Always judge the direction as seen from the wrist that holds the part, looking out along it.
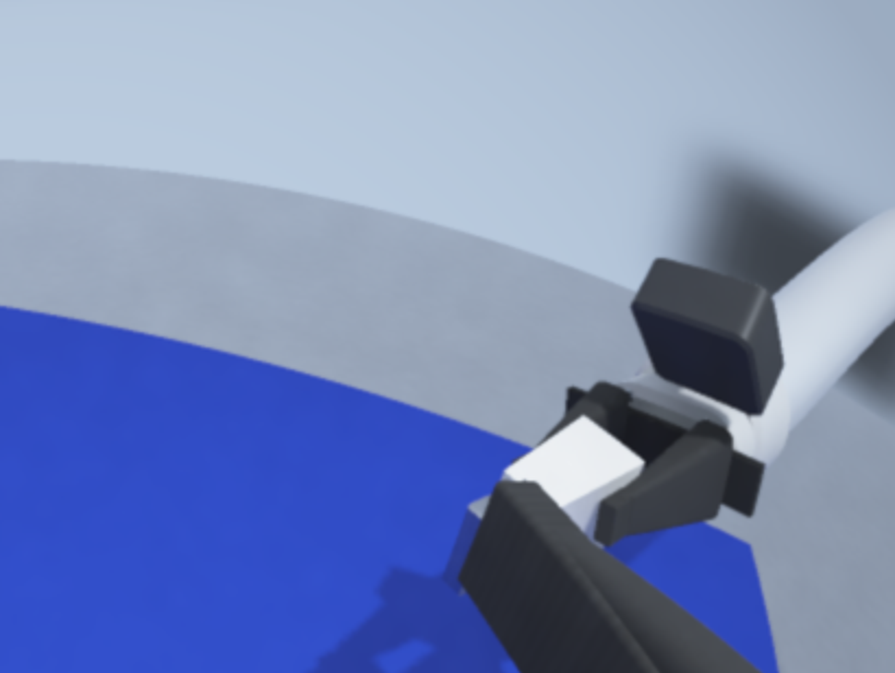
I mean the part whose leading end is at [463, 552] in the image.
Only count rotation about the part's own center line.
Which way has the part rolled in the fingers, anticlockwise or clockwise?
Anticlockwise
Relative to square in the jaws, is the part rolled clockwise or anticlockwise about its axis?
Anticlockwise
